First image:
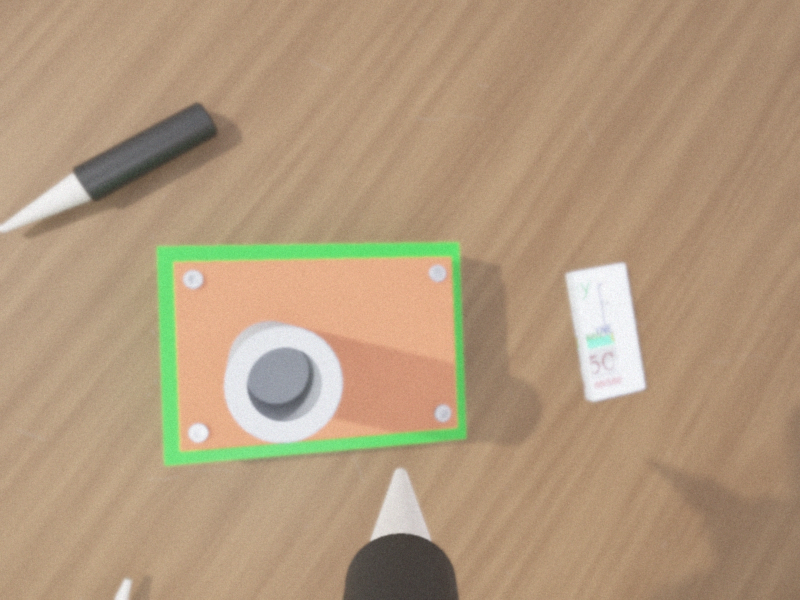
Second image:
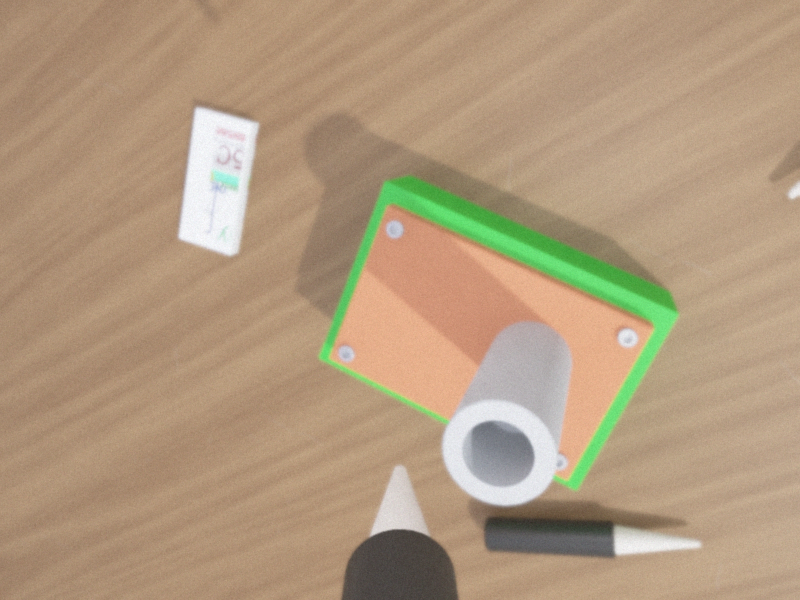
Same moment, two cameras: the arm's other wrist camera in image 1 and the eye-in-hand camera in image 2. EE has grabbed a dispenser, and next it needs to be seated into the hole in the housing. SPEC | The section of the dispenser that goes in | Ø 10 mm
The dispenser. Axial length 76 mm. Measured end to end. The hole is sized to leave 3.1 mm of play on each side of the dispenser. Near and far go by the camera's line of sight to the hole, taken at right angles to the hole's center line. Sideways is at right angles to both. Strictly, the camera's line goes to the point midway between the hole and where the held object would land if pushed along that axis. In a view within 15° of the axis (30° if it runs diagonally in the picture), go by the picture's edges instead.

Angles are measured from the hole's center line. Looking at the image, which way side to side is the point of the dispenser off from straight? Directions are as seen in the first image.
Right
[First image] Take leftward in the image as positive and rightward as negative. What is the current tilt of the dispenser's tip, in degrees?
-14°
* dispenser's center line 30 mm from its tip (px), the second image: (399, 582)
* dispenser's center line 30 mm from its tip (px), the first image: (400, 586)
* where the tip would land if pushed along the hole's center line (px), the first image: (356, 429)
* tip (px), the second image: (399, 471)
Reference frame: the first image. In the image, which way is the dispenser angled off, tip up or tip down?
Tip up
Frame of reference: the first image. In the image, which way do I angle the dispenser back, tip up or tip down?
Tip down
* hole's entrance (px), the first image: (284, 384)
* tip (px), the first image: (400, 474)
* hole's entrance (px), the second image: (497, 454)
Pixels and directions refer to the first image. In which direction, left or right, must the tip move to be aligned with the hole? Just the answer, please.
left
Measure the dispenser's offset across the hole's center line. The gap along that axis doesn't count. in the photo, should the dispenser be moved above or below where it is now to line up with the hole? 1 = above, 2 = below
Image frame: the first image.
1
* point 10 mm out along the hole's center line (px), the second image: (490, 476)
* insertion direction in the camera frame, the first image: [-0.24, 0.01, 0.97]
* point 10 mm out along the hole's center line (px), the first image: (288, 390)
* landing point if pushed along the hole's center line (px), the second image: (454, 381)
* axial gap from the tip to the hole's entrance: 40.6 mm
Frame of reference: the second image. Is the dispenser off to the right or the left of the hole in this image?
The left
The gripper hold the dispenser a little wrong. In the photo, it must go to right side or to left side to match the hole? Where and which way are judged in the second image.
Right side
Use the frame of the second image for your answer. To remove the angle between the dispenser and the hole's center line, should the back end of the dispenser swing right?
no
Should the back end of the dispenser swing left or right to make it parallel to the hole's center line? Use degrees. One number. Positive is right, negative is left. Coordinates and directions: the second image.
-14
